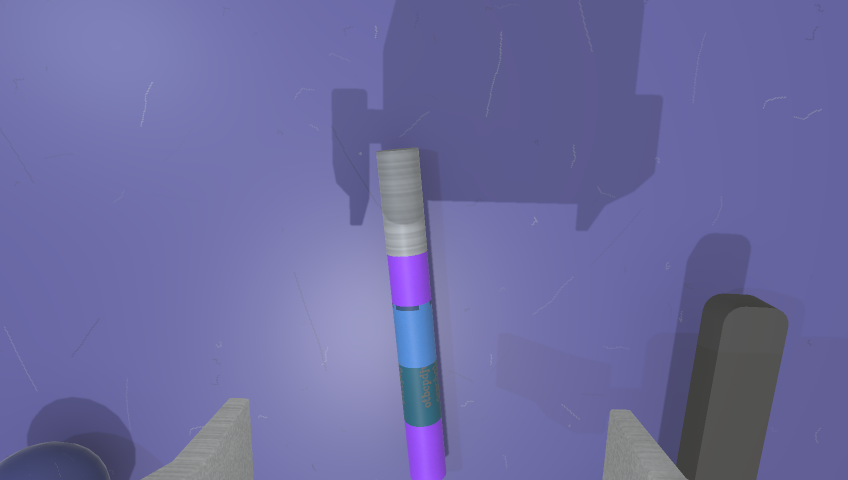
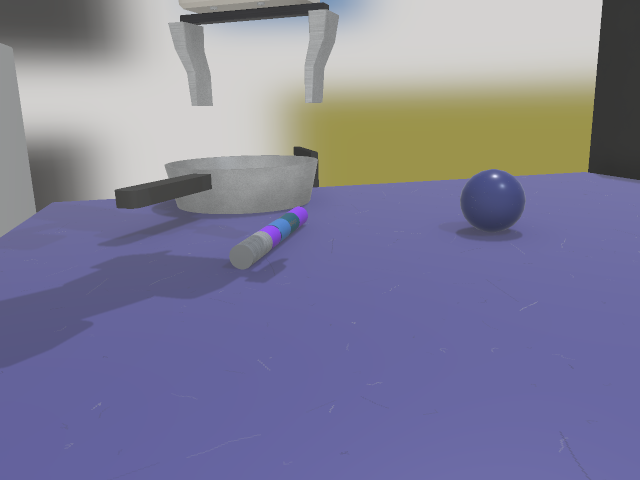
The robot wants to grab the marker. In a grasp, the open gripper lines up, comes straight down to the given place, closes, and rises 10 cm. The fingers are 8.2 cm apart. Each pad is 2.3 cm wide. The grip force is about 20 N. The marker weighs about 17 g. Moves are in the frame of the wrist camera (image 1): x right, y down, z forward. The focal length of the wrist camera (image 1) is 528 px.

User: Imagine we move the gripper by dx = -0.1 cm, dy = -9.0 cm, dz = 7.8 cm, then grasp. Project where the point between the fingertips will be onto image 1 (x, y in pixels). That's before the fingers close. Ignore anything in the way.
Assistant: [424, 130]

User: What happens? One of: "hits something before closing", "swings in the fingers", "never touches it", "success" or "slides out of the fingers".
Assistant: success

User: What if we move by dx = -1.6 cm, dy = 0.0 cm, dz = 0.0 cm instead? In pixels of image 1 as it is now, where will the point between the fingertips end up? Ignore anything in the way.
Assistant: [359, 447]

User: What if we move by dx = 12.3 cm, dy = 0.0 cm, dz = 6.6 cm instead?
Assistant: [770, 374]

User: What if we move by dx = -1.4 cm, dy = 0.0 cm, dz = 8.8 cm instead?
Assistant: [390, 360]
